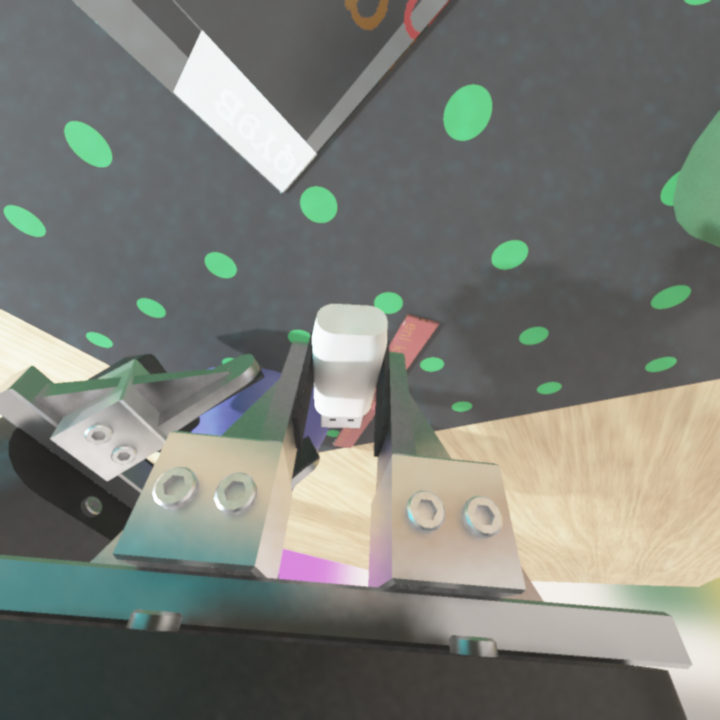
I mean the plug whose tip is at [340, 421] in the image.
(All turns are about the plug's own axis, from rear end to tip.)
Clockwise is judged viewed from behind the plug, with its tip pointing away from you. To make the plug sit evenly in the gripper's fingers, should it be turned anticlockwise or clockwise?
clockwise
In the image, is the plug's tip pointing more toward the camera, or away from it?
away
